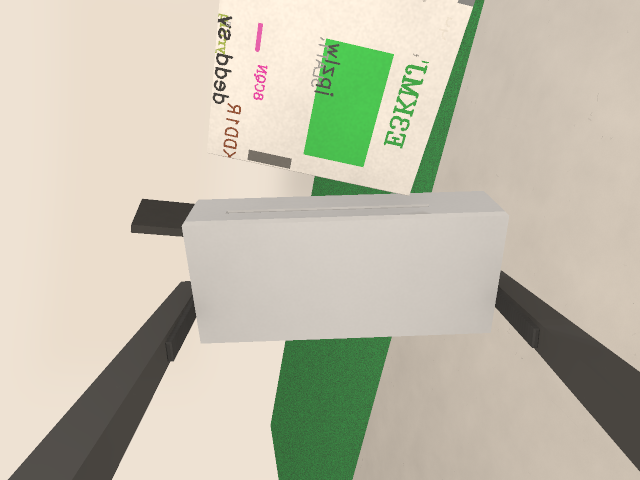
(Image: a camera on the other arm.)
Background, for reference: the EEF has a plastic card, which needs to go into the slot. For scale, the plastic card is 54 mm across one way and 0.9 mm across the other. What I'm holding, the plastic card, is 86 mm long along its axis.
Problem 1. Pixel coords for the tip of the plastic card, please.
(309, 174)
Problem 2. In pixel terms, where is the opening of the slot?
(328, 208)
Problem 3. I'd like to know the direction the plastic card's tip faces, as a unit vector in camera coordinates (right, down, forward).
[-0.20, 0.83, 0.51]
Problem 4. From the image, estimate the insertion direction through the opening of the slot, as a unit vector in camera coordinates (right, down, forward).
[0.02, 0.91, 0.42]
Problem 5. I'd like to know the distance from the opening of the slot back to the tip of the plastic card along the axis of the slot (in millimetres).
9 mm
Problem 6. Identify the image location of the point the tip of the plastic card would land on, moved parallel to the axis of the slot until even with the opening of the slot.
(310, 208)
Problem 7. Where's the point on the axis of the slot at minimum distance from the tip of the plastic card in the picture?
(328, 174)
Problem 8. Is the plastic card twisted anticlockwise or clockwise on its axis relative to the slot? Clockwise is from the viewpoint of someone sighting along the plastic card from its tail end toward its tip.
clockwise
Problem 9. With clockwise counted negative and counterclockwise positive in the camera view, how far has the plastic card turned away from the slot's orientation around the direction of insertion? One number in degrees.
-4°
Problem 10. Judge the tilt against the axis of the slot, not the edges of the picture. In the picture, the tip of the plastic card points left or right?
left
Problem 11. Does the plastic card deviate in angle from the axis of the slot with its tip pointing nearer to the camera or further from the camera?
further
